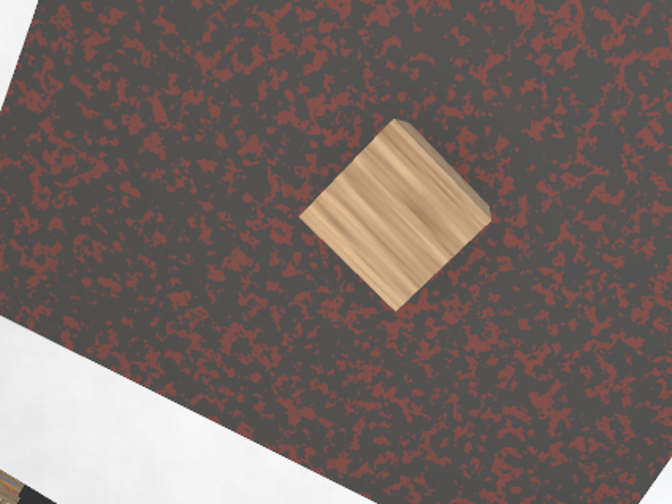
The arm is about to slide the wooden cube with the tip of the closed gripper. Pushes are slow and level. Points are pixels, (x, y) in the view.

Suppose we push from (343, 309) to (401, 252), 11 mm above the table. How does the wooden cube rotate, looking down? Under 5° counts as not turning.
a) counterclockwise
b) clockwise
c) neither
a
